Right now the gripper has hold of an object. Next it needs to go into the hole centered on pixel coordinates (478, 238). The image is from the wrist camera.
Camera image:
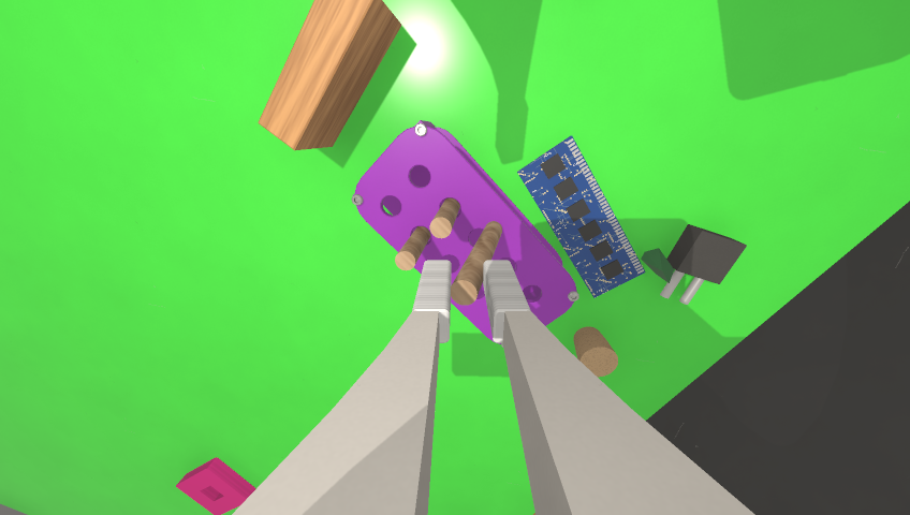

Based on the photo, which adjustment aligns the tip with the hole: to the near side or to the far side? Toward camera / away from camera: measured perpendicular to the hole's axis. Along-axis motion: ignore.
far side

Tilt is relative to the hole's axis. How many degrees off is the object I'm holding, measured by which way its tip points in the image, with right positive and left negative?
9°

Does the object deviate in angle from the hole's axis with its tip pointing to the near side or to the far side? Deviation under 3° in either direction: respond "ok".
ok
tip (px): (493, 229)
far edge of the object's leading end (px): (493, 238)
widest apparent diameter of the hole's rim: 21 px
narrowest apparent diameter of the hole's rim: 20 px
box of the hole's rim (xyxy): [468, 229, 489, 248]
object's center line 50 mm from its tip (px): (473, 272)
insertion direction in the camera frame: [0.09, -0.38, 0.92]
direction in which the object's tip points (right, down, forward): [0.24, -0.38, 0.89]
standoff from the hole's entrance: 0.0008 m
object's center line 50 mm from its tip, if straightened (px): (496, 272)
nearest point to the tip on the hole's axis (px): (478, 239)
